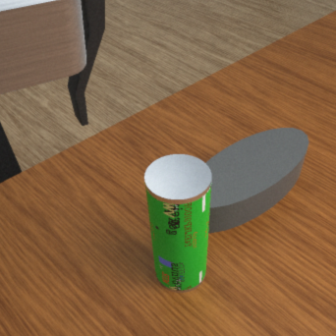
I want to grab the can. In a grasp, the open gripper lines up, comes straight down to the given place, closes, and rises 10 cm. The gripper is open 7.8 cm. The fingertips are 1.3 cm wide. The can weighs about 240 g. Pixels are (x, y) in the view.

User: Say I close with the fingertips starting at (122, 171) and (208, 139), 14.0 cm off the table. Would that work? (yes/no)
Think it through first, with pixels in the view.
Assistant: Way in: clear.
Between the pads: nothing. They close 0.6 cm short of it.
Answer: no
